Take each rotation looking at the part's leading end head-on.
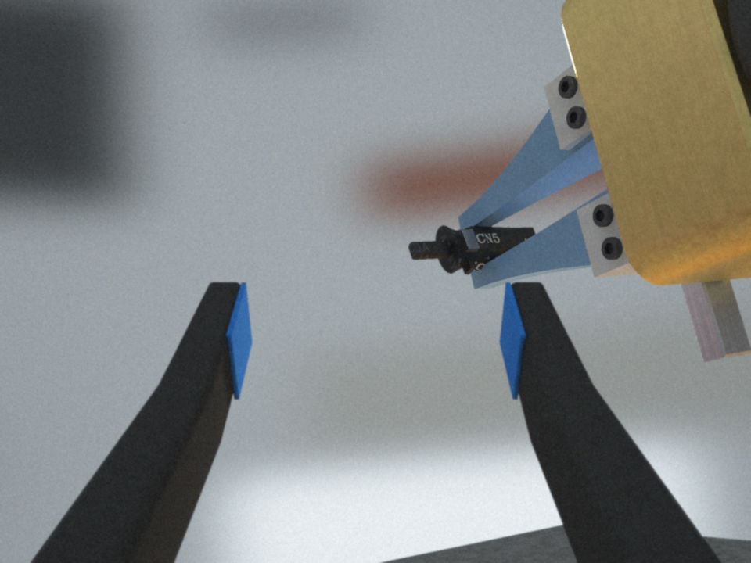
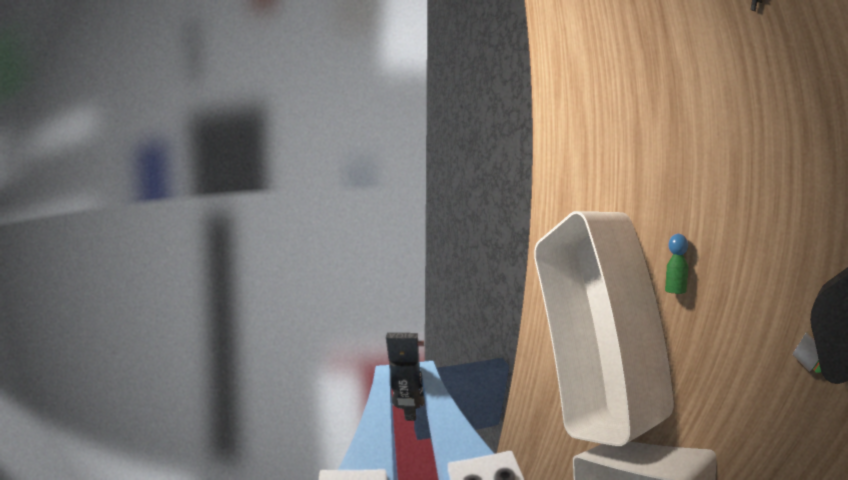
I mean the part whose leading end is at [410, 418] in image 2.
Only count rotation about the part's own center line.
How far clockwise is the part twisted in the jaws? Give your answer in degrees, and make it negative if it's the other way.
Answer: -11.0
